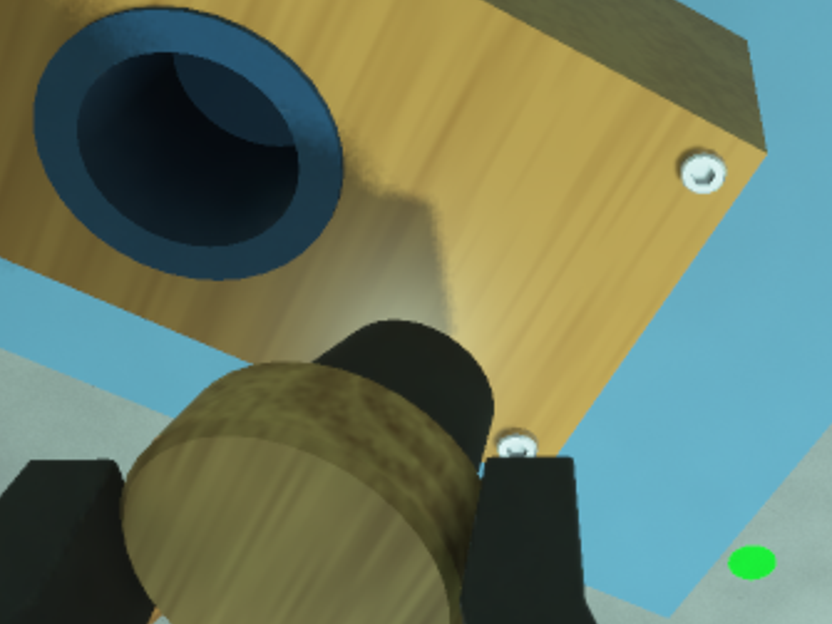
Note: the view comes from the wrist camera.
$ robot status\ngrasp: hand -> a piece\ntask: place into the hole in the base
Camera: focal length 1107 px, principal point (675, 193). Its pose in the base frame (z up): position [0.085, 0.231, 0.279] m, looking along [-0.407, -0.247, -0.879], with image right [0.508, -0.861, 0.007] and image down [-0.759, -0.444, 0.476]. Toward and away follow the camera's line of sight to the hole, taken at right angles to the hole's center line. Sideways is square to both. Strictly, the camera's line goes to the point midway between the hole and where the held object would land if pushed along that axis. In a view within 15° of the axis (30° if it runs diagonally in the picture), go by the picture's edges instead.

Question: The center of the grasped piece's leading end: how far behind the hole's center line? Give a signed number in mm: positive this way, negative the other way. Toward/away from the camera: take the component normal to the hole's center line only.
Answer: 5.5
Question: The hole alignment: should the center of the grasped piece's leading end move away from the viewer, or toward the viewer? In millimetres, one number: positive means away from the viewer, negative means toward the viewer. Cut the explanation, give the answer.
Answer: -5.5
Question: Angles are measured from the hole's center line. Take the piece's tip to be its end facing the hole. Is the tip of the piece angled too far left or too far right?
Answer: Too far right
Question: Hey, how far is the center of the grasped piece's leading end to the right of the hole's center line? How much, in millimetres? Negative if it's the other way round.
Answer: 34.3
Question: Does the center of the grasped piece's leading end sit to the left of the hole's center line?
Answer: no
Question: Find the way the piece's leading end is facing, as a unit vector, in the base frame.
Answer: [0.07, -0.20, -0.98]
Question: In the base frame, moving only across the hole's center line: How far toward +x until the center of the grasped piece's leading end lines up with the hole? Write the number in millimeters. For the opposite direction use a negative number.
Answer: 6.2
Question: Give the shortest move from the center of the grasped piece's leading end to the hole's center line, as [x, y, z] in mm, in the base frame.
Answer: [6.2, 34.2, 0.0]
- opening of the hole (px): (189, 153)
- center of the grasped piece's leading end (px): (414, 391)
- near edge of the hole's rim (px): (228, 67)
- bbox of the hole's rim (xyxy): [77, 52, 298, 245]
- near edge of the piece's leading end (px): (449, 336)
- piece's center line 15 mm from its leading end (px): (353, 479)
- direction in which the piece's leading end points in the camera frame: [0.20, -0.43, 0.88]
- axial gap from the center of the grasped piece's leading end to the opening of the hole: 14.9 mm
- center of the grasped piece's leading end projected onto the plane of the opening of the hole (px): (438, 316)
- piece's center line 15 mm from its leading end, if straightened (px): (384, 485)
